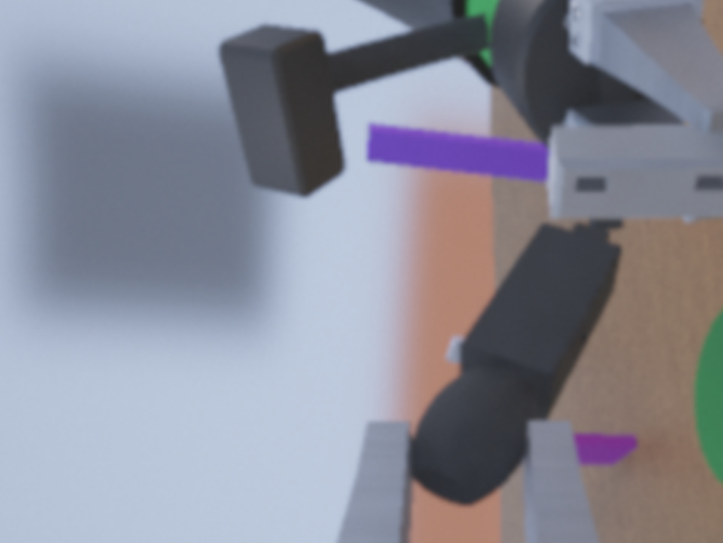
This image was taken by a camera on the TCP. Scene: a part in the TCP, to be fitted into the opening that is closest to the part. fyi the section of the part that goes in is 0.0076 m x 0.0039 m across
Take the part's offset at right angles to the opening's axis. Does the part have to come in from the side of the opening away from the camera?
No

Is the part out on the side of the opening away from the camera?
No

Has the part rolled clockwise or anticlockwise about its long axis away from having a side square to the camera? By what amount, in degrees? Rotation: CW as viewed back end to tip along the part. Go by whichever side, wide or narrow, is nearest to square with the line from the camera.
Can't tell exactly from this view: probably between 9° anticlockwise and 36° anticlockwise. A closer look or another angle would help.

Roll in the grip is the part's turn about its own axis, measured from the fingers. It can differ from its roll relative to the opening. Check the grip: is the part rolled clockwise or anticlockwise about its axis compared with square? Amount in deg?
Unclear from this view: somewhere between 6° clockwise and 22° anticlockwise. A closer look or another angle would help.

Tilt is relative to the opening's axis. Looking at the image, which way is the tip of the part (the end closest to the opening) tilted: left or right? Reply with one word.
right

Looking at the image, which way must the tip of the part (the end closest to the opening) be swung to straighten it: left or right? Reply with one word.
left

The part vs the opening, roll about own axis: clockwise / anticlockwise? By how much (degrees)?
Unclear from this view: somewhere between 8° clockwise and 20° anticlockwise. I'd look again from closer, or from another side.

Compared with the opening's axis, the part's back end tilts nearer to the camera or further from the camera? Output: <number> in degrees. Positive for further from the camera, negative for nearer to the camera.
-7

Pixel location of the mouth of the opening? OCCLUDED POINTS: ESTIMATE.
(592, 184)

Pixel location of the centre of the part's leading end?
(592, 233)

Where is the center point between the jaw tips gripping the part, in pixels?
(468, 444)

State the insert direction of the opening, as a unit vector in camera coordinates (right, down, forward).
[-0.01, -0.76, 0.65]

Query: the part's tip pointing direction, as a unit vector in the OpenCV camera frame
[0.43, -0.68, 0.60]

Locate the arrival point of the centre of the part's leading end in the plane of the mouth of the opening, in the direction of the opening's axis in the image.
(580, 160)

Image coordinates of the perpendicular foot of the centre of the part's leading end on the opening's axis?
(605, 257)
